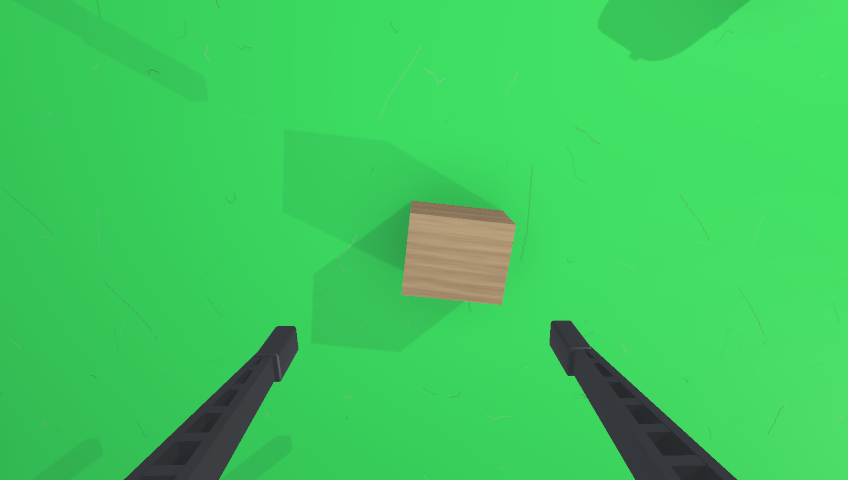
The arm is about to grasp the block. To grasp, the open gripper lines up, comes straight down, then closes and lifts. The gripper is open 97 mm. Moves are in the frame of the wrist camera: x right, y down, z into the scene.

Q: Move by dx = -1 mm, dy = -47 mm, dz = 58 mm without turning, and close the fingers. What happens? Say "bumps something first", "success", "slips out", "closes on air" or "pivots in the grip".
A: success

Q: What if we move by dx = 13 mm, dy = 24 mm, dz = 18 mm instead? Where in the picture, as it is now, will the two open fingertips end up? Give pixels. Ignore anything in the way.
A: (342, 384) and (567, 379)

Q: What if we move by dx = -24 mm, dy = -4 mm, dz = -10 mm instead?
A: (221, 335) and (491, 329)

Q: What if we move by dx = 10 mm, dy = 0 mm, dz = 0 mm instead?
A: (324, 338) and (576, 333)

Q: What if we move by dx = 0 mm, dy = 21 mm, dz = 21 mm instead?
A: (312, 374) and (534, 369)
